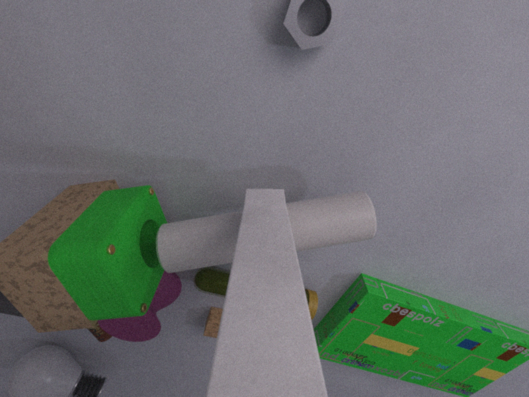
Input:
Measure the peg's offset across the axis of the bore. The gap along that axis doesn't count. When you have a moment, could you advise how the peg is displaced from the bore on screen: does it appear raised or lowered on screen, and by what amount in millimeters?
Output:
Lowered, 4.0 mm

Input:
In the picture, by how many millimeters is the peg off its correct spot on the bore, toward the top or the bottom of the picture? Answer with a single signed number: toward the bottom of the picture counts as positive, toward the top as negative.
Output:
+4.0 mm

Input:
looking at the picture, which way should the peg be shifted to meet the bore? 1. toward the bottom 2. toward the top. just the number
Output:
2

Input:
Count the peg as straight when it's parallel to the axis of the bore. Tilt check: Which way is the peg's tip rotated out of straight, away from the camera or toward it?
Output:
The tip is rotated 4° toward the camera.

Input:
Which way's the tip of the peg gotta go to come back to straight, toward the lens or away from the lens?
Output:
Away

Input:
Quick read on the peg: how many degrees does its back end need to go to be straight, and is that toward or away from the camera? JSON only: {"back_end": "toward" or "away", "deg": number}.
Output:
{"back_end": "toward", "deg": 4}

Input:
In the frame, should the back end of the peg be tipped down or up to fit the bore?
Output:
down

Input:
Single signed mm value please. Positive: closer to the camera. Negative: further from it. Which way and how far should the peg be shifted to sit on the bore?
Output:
-11.0
